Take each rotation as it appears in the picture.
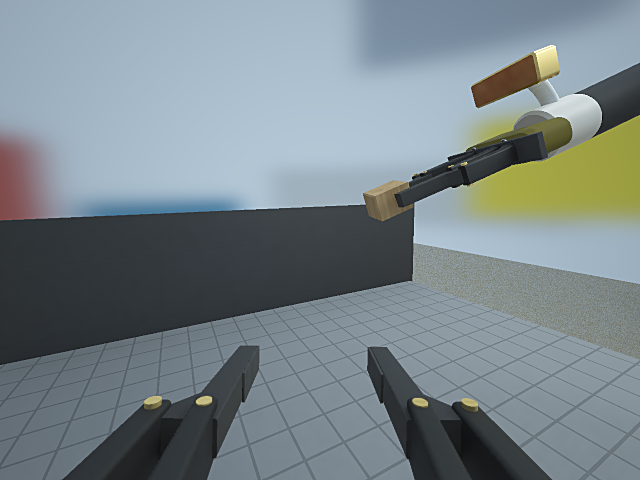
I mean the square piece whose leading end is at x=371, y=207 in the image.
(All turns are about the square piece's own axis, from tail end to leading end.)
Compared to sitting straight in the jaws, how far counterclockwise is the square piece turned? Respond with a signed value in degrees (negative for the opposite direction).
-10
